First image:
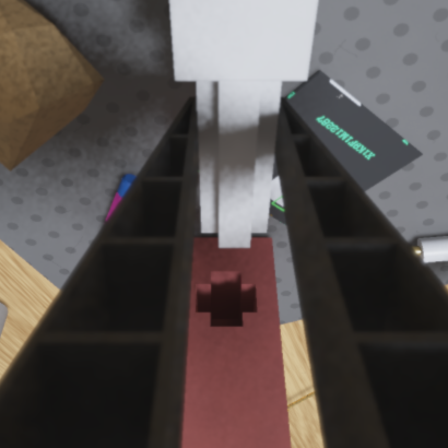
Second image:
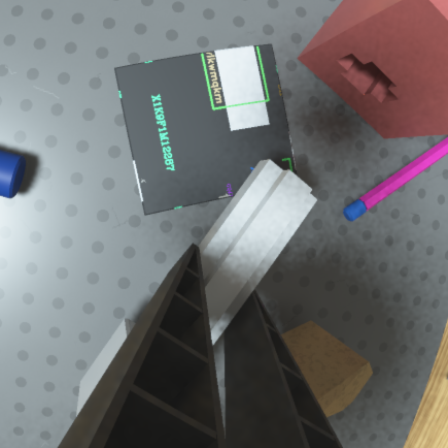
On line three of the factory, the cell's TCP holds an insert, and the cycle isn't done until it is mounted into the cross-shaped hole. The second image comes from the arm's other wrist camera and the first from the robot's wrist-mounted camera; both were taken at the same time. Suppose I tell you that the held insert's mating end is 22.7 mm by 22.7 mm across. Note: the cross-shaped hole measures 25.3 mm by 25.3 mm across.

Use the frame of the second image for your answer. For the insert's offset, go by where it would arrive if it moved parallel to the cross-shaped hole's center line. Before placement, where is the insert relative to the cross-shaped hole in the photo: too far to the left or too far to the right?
It's too far to the left.

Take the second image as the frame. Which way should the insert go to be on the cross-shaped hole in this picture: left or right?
right

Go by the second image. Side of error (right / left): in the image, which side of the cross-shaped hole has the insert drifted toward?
Left

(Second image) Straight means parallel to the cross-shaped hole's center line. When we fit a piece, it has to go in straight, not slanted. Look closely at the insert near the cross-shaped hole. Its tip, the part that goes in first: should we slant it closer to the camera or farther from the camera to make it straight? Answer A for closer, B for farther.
A

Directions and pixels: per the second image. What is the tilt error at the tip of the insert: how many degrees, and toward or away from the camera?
2° away from the camera

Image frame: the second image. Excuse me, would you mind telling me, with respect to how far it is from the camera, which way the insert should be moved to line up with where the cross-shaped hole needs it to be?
Farther from the camera

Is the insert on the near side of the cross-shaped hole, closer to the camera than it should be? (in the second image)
Yes

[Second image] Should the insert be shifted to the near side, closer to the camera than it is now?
No
